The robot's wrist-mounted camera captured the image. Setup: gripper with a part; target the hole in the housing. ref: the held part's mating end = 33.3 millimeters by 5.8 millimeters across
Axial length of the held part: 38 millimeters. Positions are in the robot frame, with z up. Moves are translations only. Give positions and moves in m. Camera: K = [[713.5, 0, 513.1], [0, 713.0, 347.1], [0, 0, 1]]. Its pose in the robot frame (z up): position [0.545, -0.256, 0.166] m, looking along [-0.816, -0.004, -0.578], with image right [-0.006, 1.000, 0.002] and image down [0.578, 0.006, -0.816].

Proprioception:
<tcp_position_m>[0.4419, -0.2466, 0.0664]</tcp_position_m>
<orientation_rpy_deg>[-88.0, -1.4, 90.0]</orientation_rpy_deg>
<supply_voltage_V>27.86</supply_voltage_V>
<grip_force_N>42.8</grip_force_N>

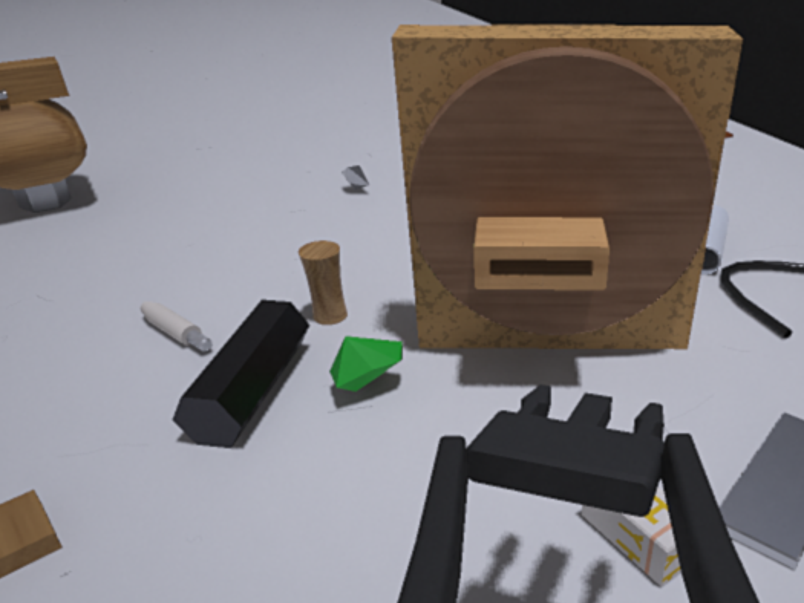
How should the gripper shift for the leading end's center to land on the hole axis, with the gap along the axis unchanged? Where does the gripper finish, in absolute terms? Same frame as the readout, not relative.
[0.4419, -0.2583, 0.0623]
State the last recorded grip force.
42.8 N
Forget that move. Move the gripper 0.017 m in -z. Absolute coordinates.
[0.4419, -0.2466, 0.0494]
